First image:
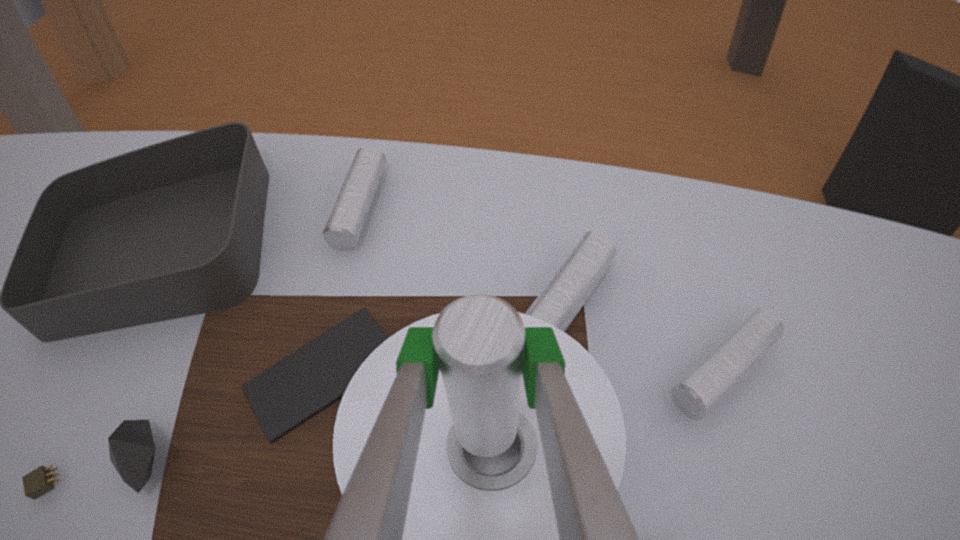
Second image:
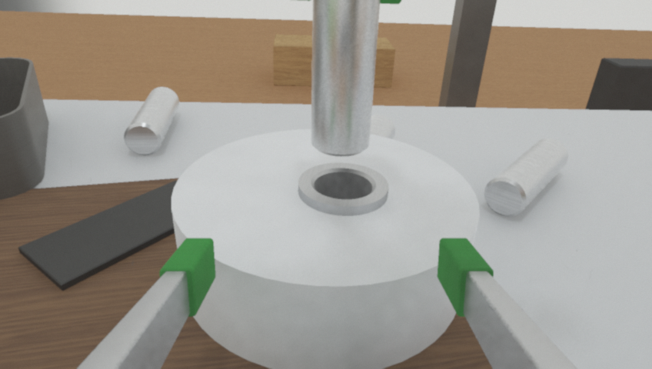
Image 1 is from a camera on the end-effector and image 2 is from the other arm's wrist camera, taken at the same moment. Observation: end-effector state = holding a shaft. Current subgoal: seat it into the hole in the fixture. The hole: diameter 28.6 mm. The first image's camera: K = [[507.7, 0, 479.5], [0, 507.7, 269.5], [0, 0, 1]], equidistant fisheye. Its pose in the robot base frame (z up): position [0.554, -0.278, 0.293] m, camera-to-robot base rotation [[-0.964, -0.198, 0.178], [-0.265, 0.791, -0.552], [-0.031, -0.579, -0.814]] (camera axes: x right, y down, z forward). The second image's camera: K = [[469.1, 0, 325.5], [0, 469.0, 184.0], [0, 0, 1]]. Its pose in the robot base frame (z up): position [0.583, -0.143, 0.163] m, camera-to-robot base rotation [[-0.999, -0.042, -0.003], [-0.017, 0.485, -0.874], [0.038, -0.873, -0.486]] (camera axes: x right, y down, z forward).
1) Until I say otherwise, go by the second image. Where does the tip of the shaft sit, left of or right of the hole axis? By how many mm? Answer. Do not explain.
Left, 2.7 mm

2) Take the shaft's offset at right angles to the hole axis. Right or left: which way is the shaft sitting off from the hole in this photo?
left

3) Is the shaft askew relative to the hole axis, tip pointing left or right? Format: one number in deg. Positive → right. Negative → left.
1

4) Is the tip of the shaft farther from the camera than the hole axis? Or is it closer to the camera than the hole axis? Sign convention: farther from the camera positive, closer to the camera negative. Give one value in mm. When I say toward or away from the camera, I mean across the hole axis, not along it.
1.5

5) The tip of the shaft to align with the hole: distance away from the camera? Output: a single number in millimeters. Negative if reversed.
-1.5

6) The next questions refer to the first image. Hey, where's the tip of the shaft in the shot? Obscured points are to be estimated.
[486, 429]

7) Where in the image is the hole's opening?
[491, 445]

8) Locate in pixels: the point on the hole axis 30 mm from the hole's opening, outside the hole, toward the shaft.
[490, 426]

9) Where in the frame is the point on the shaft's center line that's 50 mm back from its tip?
[482, 385]

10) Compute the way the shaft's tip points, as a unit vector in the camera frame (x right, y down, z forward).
[0.04, 0.60, 0.80]

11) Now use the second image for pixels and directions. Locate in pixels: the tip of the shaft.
[339, 146]

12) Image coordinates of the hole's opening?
[343, 182]

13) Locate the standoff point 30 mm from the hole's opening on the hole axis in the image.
[347, 125]

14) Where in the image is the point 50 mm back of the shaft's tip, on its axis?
[344, 36]

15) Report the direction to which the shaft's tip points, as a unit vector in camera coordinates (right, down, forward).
[-0.03, 0.88, 0.47]

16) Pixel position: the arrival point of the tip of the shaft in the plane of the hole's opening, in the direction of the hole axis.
[337, 180]

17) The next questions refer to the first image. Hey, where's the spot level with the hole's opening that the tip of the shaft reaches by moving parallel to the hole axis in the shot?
[487, 440]

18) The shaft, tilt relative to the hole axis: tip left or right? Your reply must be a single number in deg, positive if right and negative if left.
0
